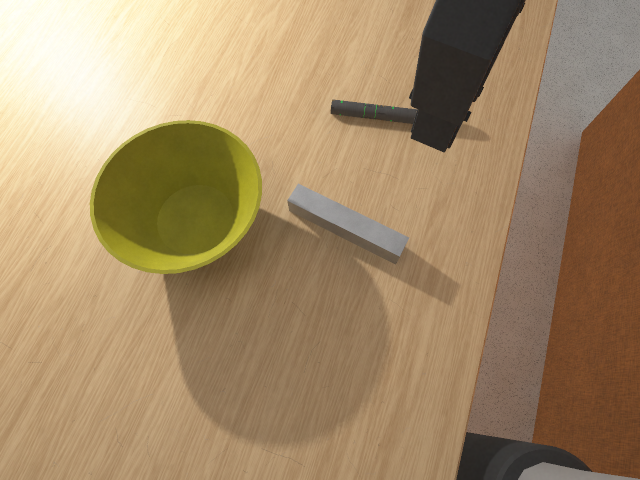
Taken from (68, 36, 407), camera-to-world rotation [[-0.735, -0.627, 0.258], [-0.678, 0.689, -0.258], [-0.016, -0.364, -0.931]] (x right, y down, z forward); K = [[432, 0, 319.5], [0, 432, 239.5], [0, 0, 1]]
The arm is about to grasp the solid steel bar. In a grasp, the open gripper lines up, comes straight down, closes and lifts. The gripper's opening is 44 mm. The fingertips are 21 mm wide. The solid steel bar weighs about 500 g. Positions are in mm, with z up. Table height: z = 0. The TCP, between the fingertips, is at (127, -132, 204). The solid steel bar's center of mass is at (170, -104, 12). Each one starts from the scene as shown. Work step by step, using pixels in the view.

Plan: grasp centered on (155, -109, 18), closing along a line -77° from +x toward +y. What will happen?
Open fingertips: (350, 245) and (372, 209)
Their height above the table: 18 mm
Way in: clear.
The fingers overlap it by 6 mm from their tips.
Width at the pads: 22 mm
Once gripped, the pads press on it head-on.
Weight: about 500 g
Center of mass: (346, 223), 15 mm horizontally from the middle of where it's gripped
The pads can hold that.
Answer: It's held firmly, and lifts cleanly.

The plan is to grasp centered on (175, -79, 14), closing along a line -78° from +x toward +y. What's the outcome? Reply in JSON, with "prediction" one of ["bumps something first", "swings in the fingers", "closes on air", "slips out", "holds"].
Open fingertips: (314, 255) and (337, 219)
Their height above the table: 14 mm
Way in: a finger hits the solid steel bar at (332, 205).
Answer: {"prediction": "bumps something first"}

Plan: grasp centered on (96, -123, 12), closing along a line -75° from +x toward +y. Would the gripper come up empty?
Open fingertips: (408, 276) and (426, 238)
Their height above the table: 12 mm
Way in: clear.
Between the pads: nothing. They close 5 mm to the side of it.
Answer: Yes

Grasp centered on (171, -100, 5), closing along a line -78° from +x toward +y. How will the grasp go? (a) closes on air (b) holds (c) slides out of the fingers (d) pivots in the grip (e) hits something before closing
Open fingertips: (331, 245) and (353, 210)
Their height above the table: 5 mm
Way in: clear.
The fingers overlap it by 19 mm from their tips.
Width at the pads: 22 mm
Once gripped, the pads press on it head-on.
Weight: about 500 g
Center of mass: (346, 223), 2 mm horizontally from the middle of where it's gripped
The pads can hold that.
Answer: b

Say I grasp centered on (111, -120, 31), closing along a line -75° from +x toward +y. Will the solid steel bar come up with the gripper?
Open fingertips: (396, 262) and (415, 223)
Their height above the table: 31 mm
Way in: clear.
Between the pads: nothing. They close 7 mm short of it.
Answer: No

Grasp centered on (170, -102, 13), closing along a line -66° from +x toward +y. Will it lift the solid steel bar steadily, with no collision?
Open fingertips: (338, 244) and (351, 205)
Their height above the table: 13 mm
Way in: clear.
The fingers overlap it by 11 mm from their tips.
Width at the pads: 25 mm
Once gripped, the pads press on it head-on.
Weight: about 500 g
Center of mass: (346, 223), 1 mm horizontally from the middle of where it's gripped
The pads can hold that.
Answer: Yes
